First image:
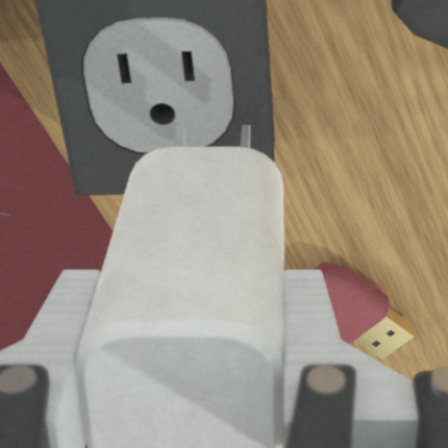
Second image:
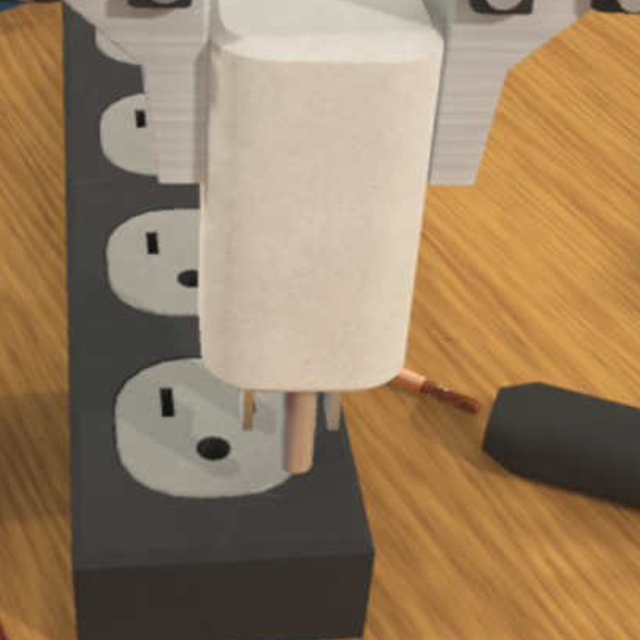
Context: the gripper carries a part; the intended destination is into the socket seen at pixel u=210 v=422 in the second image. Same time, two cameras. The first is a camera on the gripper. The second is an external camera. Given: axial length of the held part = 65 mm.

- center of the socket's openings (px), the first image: [159, 89]
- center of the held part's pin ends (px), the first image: [215, 160]
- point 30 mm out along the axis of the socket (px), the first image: [136, 180]
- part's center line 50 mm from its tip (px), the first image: [191, 331]
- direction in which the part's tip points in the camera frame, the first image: [0.00, -0.42, 0.91]
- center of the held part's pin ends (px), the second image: [291, 440]
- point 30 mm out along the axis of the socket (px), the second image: [213, 266]
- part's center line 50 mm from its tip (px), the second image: [313, 124]
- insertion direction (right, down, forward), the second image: [-0.05, 0.73, 0.68]
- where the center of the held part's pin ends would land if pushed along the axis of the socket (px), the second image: [288, 476]
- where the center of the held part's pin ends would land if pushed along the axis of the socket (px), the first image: [217, 139]

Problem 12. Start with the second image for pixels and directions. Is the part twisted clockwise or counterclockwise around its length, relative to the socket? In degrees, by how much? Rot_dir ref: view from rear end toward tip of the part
clockwise, 3 deg

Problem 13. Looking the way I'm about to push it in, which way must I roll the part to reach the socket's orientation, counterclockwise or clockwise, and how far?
Counterclockwise, 3°.

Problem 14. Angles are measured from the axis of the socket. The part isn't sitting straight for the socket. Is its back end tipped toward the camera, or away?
Away

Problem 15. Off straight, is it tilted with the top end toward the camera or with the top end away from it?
Top away

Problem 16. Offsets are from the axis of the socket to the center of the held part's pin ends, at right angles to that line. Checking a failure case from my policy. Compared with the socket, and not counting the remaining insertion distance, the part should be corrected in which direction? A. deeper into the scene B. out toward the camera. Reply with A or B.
A

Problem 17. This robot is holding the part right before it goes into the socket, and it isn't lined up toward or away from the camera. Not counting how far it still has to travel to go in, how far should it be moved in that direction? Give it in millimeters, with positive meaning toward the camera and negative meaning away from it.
-11.0 mm
